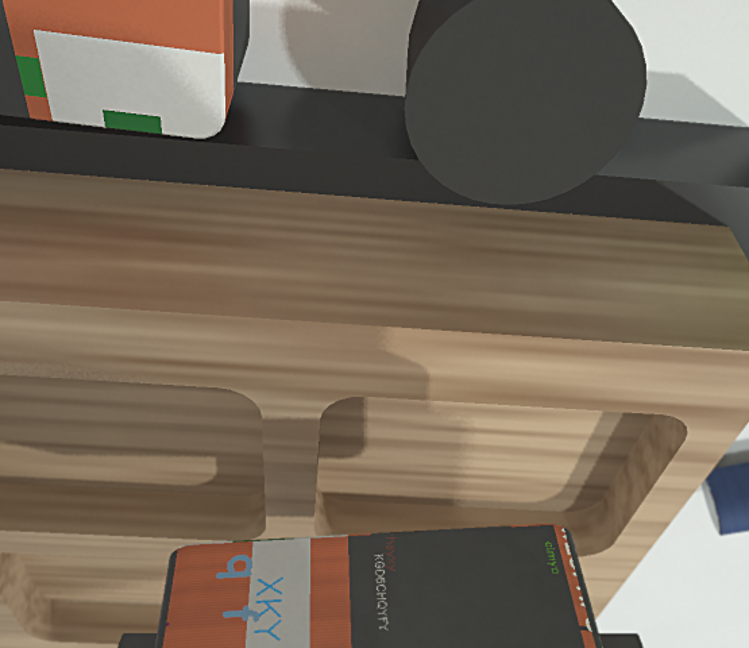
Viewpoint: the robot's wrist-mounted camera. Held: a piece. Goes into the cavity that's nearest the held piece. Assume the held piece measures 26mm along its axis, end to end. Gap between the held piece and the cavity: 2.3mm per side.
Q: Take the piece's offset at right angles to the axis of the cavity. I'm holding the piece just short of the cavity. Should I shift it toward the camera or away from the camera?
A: I should shift it away from the camera.

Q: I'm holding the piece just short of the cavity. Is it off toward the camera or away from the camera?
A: It's off toward the camera.

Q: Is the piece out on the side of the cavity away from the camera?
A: No

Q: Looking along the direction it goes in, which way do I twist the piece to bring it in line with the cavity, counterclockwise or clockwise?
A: Twist it 5° clockwise.

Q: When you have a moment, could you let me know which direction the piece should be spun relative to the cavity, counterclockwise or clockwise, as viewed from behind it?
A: Clockwise

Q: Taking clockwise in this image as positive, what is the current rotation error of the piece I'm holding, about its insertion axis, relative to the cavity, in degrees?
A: -5°

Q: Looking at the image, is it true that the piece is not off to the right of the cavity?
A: Yes

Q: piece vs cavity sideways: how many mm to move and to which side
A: 18.6 mm, right

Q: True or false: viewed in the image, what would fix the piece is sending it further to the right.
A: True

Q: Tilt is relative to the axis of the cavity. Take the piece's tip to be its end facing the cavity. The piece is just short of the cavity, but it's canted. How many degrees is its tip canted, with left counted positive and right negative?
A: +3°

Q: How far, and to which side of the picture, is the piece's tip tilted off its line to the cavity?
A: 3° to the left
